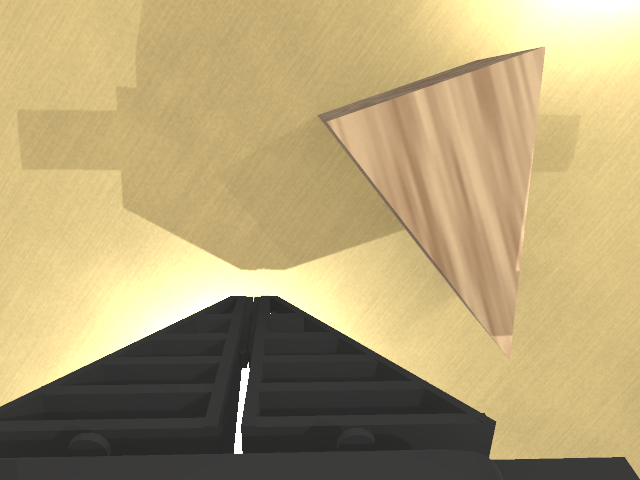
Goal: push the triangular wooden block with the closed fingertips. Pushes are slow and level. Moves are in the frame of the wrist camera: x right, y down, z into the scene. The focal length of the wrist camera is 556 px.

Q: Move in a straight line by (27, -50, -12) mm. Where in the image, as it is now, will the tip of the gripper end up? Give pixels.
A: (379, 65)

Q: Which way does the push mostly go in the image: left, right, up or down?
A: up

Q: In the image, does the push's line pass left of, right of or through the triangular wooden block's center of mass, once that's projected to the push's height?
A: Left of it

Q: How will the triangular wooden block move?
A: It slides, and turns clockwise by about 30° (seen from above).

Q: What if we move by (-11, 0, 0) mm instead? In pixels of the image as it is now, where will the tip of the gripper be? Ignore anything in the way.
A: (206, 303)
